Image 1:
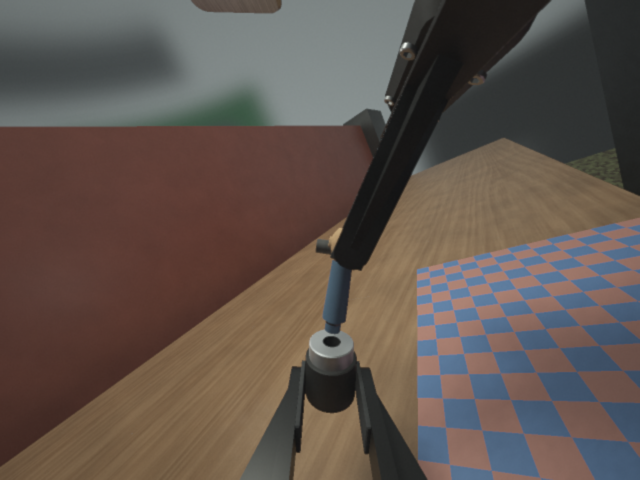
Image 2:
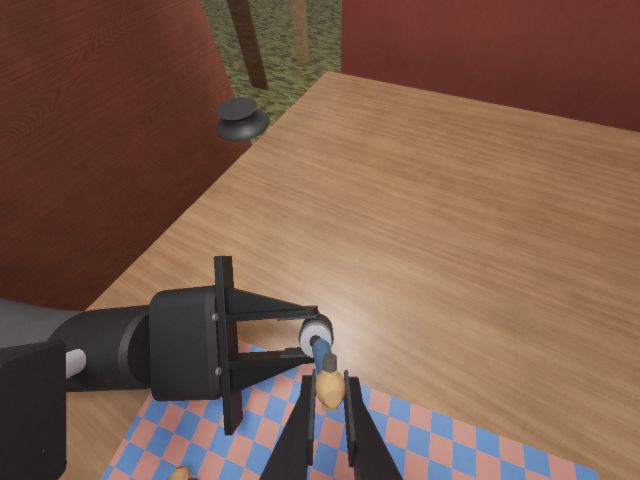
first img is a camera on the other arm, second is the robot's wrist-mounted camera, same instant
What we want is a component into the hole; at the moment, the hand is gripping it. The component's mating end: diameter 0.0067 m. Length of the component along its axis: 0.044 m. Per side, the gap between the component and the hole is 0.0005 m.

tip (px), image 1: (332, 330)
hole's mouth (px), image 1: (331, 341)
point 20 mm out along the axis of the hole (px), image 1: (333, 296)
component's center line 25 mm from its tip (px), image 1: (340, 273)
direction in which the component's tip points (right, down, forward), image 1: [-0.14, 0.99, 0.08]
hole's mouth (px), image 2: (315, 341)
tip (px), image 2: (320, 344)
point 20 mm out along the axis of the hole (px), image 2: (314, 356)
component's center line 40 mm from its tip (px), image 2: (331, 392)
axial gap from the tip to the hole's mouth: 3.4 mm
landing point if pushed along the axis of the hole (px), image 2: (320, 341)
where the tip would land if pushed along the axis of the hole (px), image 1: (332, 337)
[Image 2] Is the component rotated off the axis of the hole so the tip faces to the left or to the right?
left
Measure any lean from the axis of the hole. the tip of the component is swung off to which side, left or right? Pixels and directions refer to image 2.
left
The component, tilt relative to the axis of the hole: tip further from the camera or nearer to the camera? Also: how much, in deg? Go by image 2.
nearer, 6°
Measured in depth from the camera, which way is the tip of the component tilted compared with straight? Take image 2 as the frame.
Toward the camera
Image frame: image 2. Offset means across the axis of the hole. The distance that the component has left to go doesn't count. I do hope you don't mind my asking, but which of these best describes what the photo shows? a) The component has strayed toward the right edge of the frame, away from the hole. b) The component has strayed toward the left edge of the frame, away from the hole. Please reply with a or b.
a
